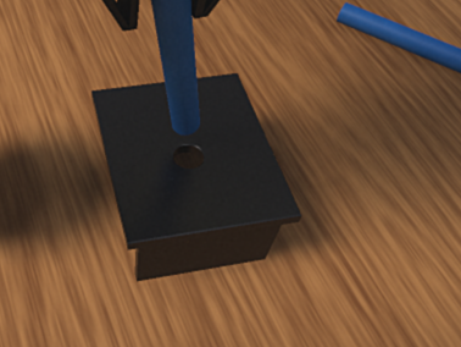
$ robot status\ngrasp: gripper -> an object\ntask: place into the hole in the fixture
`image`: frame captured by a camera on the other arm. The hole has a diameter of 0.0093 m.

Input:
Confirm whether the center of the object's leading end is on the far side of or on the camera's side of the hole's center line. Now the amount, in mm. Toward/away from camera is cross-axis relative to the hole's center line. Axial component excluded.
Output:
far side, 4.9 mm
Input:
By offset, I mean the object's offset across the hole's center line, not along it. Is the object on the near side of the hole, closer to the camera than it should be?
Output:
No
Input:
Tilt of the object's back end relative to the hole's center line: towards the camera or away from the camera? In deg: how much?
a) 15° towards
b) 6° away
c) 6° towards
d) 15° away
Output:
a
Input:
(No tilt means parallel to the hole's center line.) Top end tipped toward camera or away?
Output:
toward
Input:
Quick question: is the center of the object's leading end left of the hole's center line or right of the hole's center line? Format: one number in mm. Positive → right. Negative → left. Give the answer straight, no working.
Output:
-2.3
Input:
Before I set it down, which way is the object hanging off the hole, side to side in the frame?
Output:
Left
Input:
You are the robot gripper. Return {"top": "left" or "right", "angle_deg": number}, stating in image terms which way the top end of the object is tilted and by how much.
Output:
{"top": "left", "angle_deg": 8}
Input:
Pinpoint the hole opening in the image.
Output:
(188, 156)
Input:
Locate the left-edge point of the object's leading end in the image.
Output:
(172, 122)
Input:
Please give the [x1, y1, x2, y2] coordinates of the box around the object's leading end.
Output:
[172, 110, 199, 135]
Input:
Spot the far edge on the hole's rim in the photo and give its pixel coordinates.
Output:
(190, 144)
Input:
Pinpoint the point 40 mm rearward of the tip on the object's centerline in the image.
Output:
(173, 17)
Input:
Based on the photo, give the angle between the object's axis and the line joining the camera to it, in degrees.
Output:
33°
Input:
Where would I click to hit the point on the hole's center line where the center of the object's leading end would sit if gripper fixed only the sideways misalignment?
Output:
(191, 136)
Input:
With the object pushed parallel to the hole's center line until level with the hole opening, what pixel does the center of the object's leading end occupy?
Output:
(183, 143)
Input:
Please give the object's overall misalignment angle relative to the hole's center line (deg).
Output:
17°
